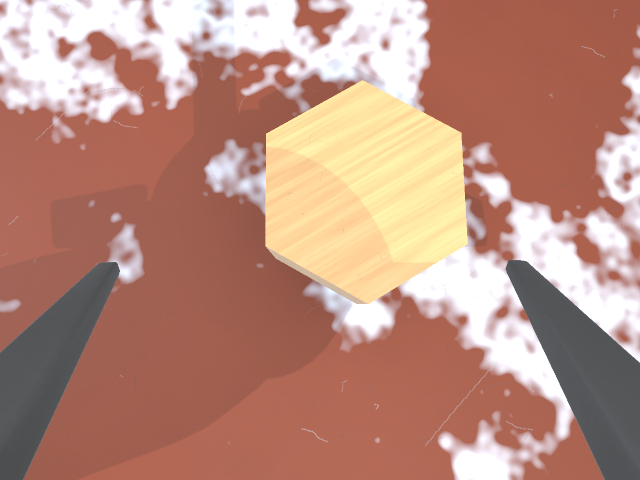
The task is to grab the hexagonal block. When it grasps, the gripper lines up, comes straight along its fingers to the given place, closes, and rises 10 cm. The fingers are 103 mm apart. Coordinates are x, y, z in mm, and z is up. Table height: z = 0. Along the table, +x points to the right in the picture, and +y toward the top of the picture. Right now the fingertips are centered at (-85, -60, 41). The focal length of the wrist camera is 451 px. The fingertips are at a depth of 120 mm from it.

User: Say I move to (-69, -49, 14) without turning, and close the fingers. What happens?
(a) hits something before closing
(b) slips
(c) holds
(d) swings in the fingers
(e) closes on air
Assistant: c

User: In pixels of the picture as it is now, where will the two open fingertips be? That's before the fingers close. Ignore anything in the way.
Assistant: (205, 238) and (518, 237)

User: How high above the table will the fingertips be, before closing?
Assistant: 14 mm
